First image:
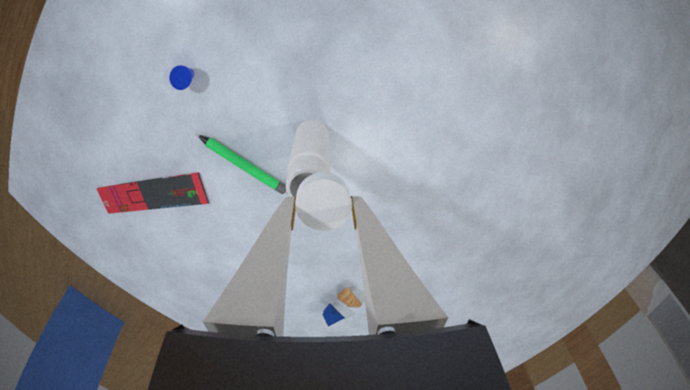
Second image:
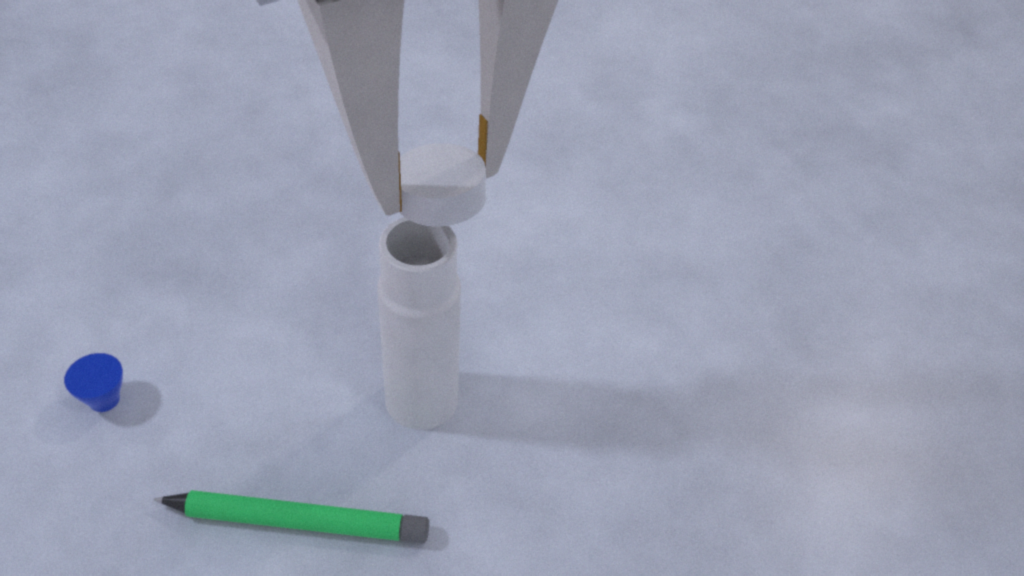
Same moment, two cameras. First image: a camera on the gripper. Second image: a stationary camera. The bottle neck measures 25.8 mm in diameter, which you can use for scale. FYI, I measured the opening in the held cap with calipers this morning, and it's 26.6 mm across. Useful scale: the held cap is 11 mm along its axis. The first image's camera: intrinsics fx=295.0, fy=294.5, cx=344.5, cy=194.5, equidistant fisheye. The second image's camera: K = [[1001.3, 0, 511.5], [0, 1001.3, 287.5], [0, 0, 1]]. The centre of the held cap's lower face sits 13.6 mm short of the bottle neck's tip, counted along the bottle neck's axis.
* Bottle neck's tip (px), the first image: [307, 188]
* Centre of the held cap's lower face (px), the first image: [323, 197]
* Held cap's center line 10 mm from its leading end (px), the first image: [323, 205]
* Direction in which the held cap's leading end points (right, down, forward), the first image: [-0.07, -0.41, 0.91]
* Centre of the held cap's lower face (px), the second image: [440, 198]
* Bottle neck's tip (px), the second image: [418, 241]
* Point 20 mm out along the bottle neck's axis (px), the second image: [417, 198]
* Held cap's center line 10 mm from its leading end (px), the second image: [438, 173]
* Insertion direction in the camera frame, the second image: [-0.06, 0.65, 0.76]
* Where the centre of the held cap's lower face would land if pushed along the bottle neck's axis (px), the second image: [440, 227]
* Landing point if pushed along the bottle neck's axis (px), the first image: [323, 185]

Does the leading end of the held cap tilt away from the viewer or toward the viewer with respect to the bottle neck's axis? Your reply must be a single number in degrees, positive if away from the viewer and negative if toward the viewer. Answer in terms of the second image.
-7

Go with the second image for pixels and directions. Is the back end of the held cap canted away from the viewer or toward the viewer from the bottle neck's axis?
Away

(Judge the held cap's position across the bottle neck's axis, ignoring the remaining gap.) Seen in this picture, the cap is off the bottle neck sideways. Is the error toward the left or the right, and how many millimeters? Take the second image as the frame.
Toward the right, 7.5 mm

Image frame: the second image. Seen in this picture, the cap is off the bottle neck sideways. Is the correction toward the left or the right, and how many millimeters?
Toward the left, 7.5 mm

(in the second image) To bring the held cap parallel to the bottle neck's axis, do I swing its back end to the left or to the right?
Right

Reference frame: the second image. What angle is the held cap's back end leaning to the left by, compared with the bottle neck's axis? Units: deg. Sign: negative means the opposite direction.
4

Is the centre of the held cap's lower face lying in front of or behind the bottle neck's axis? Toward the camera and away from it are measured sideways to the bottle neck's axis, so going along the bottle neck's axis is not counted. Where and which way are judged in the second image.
Behind

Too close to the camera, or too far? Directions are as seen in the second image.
Too far.

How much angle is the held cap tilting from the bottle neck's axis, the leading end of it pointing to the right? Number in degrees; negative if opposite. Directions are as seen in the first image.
0
